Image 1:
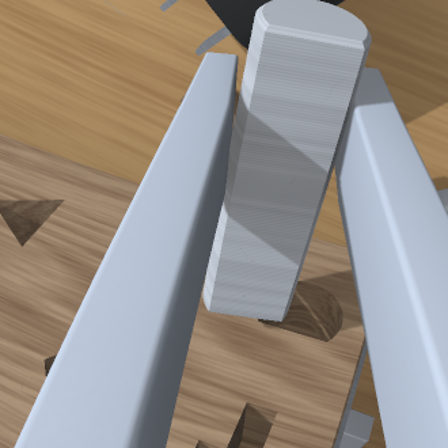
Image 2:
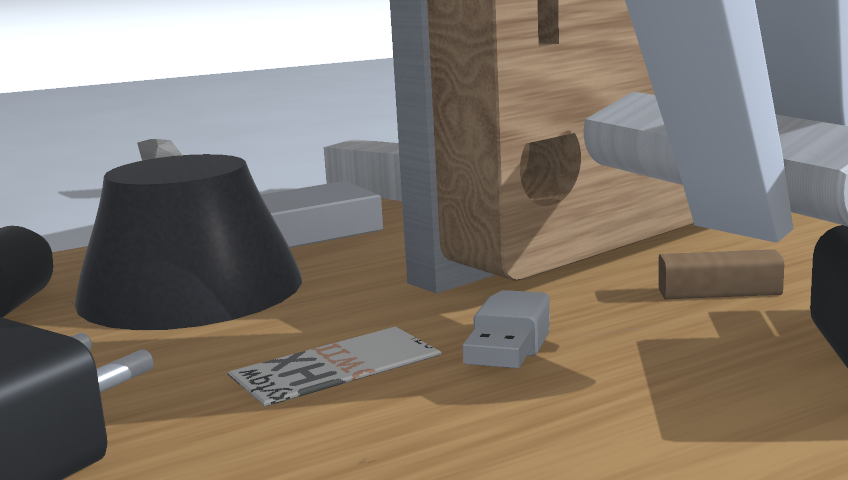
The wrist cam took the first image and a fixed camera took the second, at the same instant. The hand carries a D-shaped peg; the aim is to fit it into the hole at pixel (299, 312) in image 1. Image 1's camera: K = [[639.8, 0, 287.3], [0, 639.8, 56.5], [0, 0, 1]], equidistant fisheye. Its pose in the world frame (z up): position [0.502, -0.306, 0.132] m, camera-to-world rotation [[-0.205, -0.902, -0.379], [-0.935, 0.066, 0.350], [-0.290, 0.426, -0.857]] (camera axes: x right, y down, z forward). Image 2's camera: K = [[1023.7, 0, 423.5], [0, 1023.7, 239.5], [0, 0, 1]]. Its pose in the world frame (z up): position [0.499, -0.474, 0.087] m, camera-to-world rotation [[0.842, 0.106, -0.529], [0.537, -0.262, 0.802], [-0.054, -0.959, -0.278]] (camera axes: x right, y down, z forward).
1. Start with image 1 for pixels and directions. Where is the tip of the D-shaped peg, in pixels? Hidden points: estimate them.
(245, 300)

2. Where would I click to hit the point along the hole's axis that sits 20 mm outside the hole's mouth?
(311, 256)

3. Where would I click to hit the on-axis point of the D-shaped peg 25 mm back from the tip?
(265, 221)

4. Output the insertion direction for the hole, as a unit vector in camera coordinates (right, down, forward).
[-0.11, 0.87, 0.47]

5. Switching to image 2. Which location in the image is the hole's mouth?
(551, 163)

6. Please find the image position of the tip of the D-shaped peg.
(611, 125)

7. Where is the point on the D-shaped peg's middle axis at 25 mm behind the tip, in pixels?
(690, 141)

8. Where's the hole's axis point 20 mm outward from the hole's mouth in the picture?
(614, 175)

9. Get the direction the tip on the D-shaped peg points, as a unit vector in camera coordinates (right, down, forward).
[-0.55, -0.23, 0.80]

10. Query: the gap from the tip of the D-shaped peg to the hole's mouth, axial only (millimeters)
9.1

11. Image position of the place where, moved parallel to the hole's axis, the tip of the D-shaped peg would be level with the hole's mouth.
(583, 121)

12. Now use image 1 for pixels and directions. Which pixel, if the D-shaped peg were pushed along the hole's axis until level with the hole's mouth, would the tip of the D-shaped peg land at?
(243, 324)

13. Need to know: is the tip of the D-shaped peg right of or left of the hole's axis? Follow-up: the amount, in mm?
12.7 mm left

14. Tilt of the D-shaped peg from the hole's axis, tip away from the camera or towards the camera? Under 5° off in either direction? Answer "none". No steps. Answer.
none

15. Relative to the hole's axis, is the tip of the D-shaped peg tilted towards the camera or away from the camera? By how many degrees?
1° towards

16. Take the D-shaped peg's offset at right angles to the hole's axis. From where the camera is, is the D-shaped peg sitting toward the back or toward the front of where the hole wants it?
front

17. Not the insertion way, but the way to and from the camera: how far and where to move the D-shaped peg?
6.2 mm farther from the camera

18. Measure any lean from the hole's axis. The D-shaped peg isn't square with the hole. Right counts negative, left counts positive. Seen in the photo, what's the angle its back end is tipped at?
-5°

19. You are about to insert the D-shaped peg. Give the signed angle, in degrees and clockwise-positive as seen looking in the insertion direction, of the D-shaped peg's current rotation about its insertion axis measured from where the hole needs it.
-17°

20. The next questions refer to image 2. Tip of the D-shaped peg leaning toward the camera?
No

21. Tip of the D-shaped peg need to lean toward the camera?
Yes
